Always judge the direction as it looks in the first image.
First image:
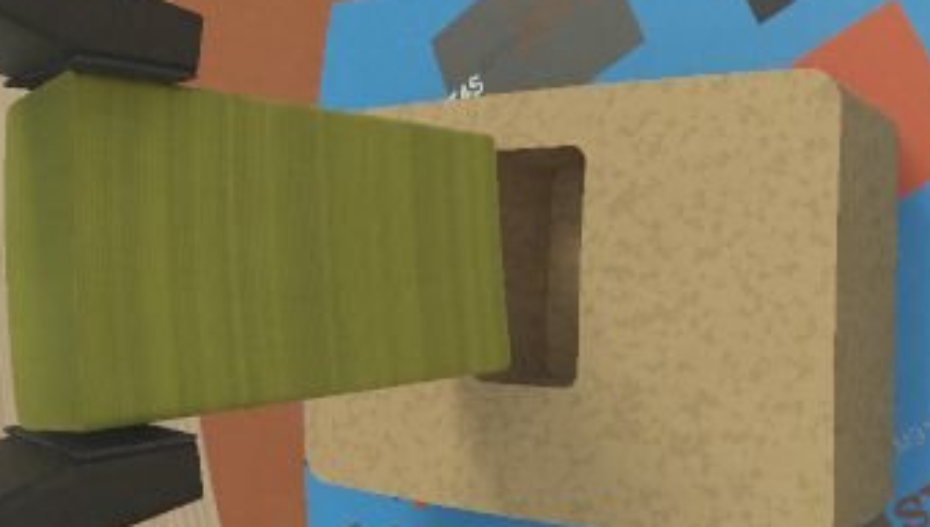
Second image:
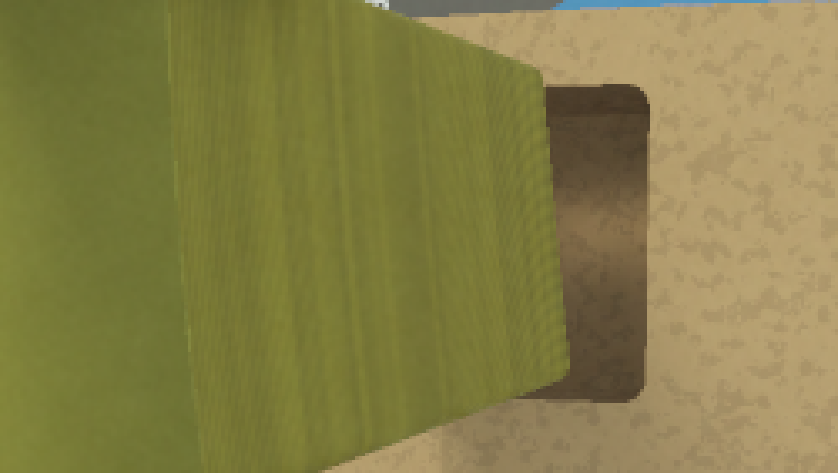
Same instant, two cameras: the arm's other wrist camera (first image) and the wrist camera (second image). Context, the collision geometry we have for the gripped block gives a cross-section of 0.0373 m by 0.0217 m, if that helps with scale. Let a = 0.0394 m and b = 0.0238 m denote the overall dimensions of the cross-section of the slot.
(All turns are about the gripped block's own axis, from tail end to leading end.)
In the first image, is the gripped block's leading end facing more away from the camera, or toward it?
Away
